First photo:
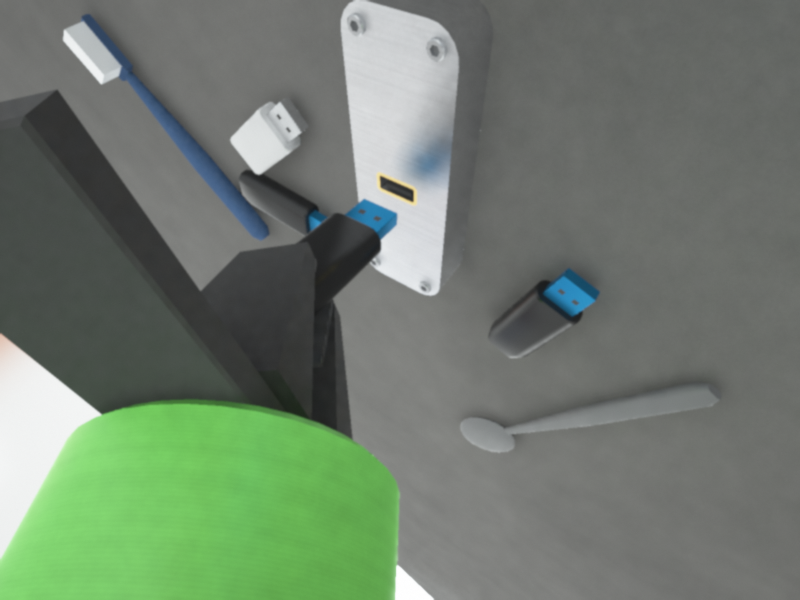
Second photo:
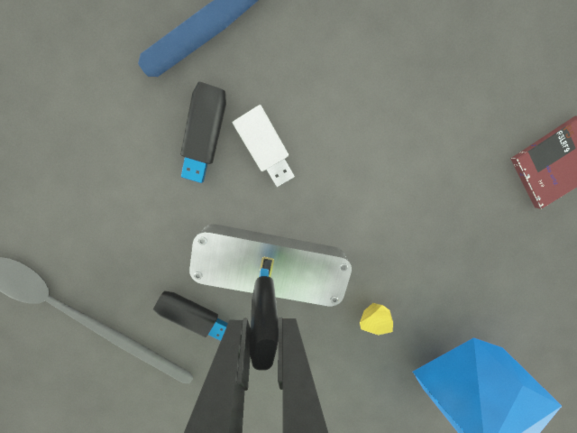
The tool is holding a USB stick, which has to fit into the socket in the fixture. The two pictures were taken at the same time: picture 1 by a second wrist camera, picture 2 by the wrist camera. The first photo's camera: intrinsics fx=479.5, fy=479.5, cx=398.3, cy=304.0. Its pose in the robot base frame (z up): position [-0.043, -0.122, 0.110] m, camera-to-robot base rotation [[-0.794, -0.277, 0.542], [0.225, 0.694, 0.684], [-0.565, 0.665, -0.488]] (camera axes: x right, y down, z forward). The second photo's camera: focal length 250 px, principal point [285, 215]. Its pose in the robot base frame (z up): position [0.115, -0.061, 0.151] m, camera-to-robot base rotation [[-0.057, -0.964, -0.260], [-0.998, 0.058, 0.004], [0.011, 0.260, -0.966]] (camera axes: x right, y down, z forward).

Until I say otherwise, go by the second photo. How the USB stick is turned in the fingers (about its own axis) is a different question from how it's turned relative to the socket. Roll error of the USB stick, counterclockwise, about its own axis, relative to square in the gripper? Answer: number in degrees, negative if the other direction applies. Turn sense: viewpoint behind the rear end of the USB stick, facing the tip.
-13
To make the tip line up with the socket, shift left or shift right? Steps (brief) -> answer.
Tip at [262, 277], socket at [266, 268]
Gap along the axis ≈ 9.7 mm
Pushed straight in, it lands at [263, 269]
Its miss has a component of 2.3 px left
Scale that way ≈ 1.69 px/mm
Offset = 2.3 / 1.69 = 1.4 mm
Answer: right
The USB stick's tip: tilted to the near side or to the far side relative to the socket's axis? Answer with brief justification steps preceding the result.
Tip at [262, 277]
50 mm back along its center line: [264, 351]
If it were straight, that would be at [251, 347]
The difference has a component of 3.4 px to the far side
At about 2.28 px/mm, that's 3.4 / 2.28 = 1.5 mm
Its rear end leans asin(1.5 / 50) = 2° that way, so its tip points to the near side
Answer: near side
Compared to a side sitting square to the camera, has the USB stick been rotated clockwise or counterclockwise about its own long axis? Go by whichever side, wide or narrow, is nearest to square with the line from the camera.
clockwise
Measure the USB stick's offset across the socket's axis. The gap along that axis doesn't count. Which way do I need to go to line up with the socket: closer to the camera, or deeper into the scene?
Closer to the camera.
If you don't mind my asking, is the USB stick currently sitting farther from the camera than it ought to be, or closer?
farther
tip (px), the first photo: [380, 211]
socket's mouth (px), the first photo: [396, 188]
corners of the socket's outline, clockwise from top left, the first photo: [379, 174], [414, 189], [413, 203], [380, 188]
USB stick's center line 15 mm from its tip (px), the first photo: [350, 238]
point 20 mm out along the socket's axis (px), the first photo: [356, 227]
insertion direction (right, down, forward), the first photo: [0.57, -0.66, 0.49]
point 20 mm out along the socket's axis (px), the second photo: [263, 286]
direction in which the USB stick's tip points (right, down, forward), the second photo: [-0.10, -0.30, 0.95]
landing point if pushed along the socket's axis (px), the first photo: [399, 193]
